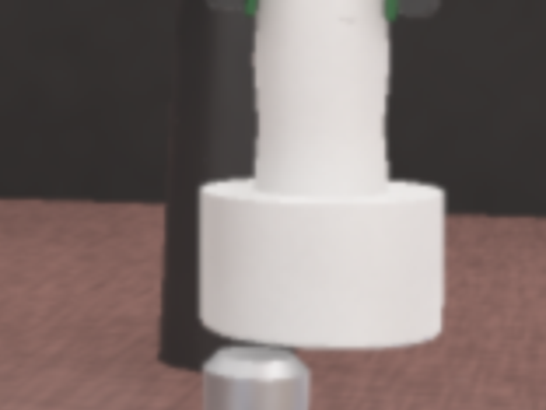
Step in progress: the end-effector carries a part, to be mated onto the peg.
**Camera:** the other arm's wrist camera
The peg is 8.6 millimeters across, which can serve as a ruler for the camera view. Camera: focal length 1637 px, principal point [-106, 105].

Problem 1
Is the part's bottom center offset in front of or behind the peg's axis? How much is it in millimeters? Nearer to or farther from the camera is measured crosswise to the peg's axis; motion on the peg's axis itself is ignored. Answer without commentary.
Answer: behind, 11 mm
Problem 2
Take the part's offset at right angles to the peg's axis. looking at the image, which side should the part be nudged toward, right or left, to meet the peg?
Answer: left
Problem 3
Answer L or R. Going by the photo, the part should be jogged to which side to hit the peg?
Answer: L
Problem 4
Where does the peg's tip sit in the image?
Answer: [255, 354]
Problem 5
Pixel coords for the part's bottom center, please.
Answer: [319, 325]
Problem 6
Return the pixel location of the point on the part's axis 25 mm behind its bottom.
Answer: [321, 43]
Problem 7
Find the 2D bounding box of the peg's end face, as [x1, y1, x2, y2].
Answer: [217, 346, 294, 362]
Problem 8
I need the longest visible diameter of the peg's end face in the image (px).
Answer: 77 px
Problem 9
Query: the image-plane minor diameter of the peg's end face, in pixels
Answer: 15 px
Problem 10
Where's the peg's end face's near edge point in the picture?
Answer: [255, 361]
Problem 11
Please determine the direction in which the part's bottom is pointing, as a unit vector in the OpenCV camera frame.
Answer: [0.01, 1.00, 0.06]
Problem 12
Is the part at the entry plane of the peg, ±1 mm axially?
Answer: yes
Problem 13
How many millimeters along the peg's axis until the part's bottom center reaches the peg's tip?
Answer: 1 mm
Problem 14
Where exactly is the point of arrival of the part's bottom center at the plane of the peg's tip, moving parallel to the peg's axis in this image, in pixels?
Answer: [319, 332]
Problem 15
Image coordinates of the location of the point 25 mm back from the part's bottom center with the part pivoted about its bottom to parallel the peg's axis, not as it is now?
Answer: [320, 43]
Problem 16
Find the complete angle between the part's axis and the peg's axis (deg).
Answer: 0°
